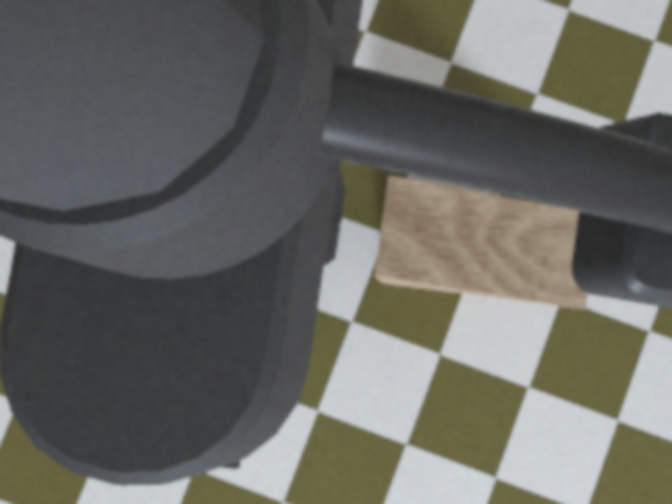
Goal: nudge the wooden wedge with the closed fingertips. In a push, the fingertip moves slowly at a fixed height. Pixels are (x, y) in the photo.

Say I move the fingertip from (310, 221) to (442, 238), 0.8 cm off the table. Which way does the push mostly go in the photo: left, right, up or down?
right

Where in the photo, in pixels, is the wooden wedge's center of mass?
(462, 242)

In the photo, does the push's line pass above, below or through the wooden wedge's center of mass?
Through it

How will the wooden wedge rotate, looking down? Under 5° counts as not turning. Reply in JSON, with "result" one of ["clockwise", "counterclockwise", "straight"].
{"result": "straight"}
